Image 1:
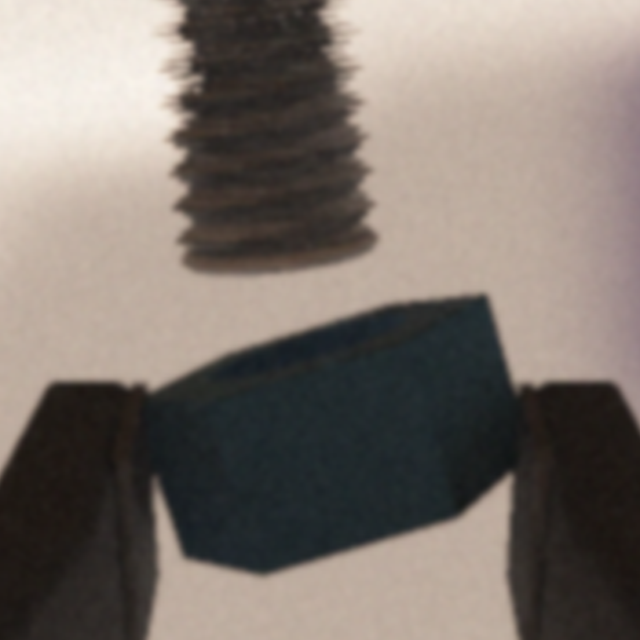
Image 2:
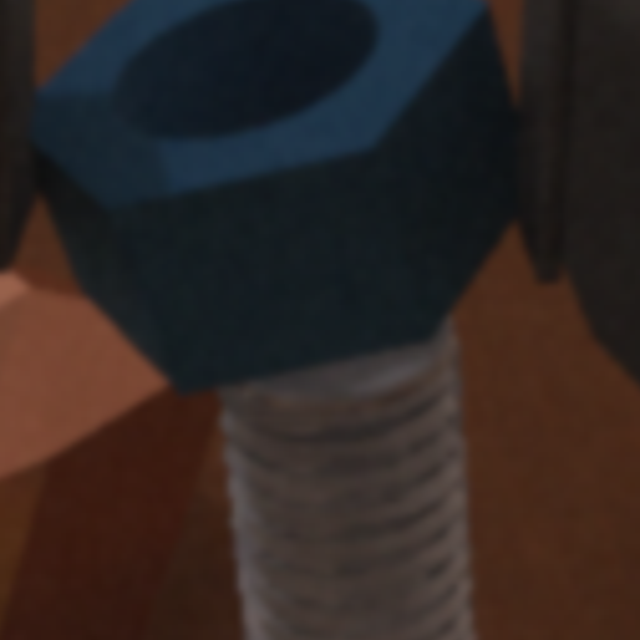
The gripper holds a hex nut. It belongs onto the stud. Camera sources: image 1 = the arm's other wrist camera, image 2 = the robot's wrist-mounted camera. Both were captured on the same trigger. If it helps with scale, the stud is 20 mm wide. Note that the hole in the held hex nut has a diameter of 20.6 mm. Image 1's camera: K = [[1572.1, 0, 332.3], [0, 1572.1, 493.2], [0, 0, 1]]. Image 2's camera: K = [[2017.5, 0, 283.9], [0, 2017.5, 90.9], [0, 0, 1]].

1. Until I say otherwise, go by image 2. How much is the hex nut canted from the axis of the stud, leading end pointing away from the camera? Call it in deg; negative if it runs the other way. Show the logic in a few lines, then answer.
If it were straight, the hex nut would be seen about 61° from end-on
It's seen about 57° from end-on
Its tail end leans 61 - 57 = 4° towards the camera, so its leading end points away from the camera
=> 4

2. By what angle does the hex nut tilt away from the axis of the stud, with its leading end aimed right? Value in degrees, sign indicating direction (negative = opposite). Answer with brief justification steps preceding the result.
Leading end at (306, 243)
10 mm back along its center line: (270, 138)
If it were straight, that would be at (296, 128)
The difference has a component of 26.3 px left
At about 13.22 px/mm, that's 26.3 / 13.22 = 2.0 mm
Its tail end leans asin(2.0 / 10) = 12° that way, so its leading end points right
=> 12
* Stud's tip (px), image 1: (280, 256)
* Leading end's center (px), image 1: (307, 346)
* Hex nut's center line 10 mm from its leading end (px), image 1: (336, 442)
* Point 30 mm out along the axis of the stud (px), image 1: (311, 544)
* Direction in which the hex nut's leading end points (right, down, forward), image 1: [-0.29, -0.93, -0.22]
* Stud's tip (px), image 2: (335, 331)
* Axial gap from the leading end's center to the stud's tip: 8.9 mm
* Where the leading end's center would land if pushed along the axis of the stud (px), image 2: (314, 340)
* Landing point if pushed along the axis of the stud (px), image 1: (297, 257)

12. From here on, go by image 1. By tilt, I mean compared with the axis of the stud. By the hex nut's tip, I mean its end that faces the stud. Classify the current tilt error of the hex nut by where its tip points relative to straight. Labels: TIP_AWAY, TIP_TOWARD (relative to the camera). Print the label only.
TIP_AWAY

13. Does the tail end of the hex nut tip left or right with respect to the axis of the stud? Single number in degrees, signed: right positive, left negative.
11

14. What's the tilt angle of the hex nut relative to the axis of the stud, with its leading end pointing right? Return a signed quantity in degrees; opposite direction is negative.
-11
